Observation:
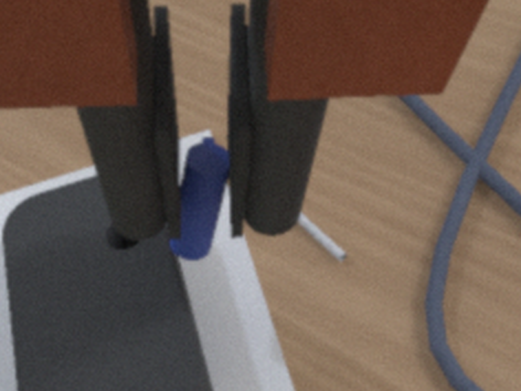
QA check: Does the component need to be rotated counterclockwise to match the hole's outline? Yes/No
Yes

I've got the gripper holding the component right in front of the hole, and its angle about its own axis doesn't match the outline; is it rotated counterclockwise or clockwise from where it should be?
It's rotated 12° clockwise from where it should be.

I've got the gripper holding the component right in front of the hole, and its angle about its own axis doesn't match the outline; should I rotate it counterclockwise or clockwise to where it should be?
Rotate it 12° counterclockwise.

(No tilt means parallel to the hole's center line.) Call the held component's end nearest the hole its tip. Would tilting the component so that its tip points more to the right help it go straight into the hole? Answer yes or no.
yes

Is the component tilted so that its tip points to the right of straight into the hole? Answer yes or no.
no

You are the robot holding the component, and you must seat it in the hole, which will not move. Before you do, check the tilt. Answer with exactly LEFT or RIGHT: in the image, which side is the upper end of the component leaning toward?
RIGHT

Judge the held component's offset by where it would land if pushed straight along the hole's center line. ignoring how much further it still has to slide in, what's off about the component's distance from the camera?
it's too close

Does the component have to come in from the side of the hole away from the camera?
No

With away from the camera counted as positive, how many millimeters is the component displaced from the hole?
-12 mm

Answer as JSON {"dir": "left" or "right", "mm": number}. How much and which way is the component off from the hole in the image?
{"dir": "right", "mm": 13}
